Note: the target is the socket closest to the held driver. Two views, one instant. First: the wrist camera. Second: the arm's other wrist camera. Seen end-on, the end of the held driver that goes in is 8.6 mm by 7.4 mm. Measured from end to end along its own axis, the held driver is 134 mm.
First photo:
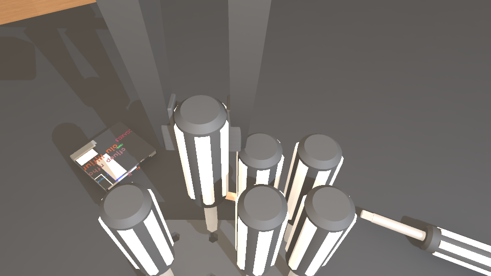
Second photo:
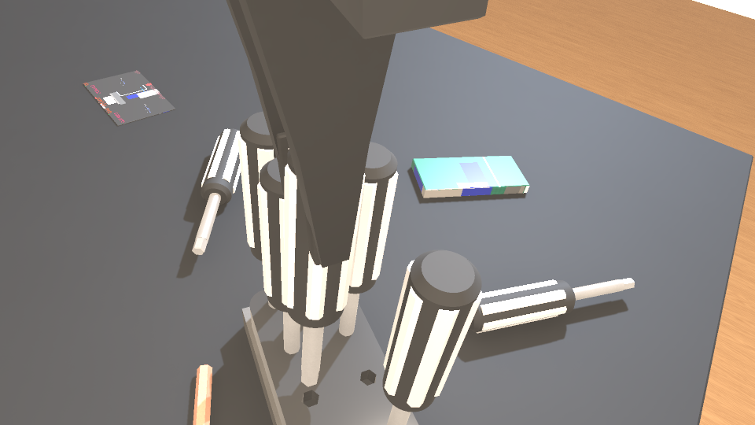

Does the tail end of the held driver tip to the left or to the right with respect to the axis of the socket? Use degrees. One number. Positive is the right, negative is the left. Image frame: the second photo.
1
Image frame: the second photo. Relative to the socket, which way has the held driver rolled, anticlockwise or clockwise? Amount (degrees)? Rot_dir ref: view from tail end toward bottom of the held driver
Clockwise, 1°
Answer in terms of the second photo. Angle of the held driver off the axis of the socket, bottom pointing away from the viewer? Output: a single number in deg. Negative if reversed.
-1
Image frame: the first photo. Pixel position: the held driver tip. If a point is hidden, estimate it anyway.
[212, 227]
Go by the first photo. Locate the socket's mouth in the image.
[212, 237]
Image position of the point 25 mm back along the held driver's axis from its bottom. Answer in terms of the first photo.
[211, 213]
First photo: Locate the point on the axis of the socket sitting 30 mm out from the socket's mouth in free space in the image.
[210, 222]
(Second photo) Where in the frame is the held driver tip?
[309, 379]
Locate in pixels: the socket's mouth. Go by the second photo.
[310, 398]
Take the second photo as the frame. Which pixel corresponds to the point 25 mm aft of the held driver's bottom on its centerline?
[311, 350]
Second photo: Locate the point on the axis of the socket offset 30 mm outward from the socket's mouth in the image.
[311, 368]
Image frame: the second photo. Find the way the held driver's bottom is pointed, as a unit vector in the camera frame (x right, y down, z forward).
[-0.13, 0.73, 0.67]
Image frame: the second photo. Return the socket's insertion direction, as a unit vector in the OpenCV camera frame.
[-0.12, 0.72, 0.69]
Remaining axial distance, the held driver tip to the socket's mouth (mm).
19 mm
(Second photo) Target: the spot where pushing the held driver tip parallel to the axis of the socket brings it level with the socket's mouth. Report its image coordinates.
[308, 397]
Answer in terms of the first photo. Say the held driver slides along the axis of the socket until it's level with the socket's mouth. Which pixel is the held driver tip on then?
[213, 236]
